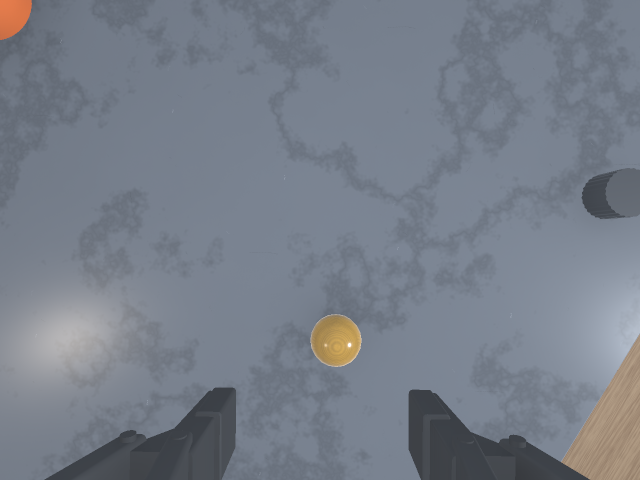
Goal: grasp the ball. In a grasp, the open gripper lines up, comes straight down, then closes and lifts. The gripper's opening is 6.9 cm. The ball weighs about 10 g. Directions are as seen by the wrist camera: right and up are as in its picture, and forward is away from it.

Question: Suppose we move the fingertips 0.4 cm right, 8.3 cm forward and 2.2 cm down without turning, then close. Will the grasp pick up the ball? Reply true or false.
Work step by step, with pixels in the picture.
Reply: Open fingertips: (272, 390) and (384, 391)
Their height above the table: 2.1 cm
Way in: clear.
Between the pads: nothing. They close 0.4 cm to the side of it.
Answer: false
